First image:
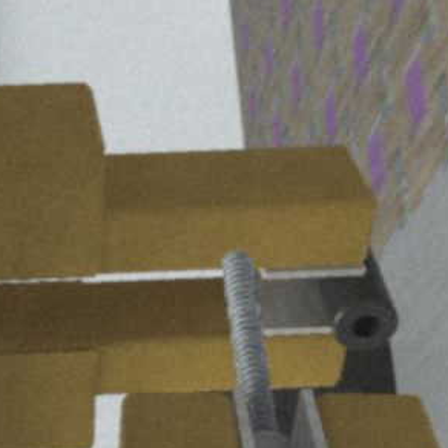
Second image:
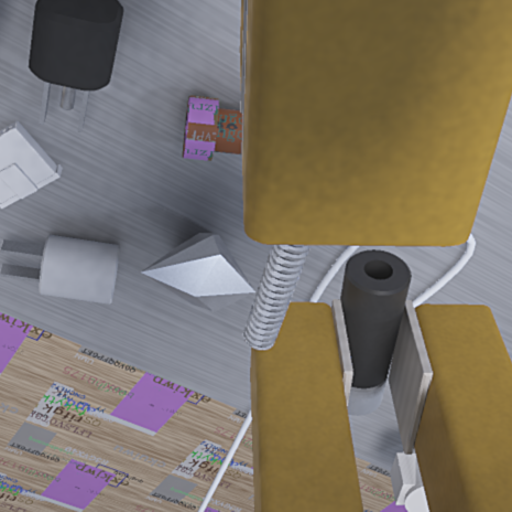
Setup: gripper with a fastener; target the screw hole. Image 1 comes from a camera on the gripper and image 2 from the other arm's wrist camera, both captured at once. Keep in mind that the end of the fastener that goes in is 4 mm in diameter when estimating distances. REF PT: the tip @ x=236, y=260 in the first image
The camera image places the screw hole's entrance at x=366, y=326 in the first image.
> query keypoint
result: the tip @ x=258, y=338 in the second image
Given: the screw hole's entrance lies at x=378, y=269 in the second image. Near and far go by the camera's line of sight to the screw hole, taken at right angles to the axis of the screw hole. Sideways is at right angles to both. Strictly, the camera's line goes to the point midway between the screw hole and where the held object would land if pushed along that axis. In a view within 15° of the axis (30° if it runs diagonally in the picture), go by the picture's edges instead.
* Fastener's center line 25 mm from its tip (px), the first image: x=258, y=413
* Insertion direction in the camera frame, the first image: [0.04, -0.62, 0.78]
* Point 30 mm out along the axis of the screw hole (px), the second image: x=414, y=89
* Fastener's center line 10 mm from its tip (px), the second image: x=279, y=278
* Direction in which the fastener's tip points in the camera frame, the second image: [-0.18, 0.73, 0.66]
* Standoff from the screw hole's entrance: 9.9 mm
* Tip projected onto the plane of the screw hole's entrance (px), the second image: x=255, y=390
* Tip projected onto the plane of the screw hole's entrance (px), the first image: x=227, y=219
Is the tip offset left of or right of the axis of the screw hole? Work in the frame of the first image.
Left
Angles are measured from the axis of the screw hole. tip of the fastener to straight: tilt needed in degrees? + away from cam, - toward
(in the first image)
+10.3°
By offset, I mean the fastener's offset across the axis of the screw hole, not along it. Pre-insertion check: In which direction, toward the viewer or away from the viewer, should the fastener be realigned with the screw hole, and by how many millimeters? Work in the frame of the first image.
Away from the viewer, 25.3 mm
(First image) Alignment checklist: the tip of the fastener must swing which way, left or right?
left
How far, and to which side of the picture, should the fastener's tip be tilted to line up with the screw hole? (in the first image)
3.9° to the left
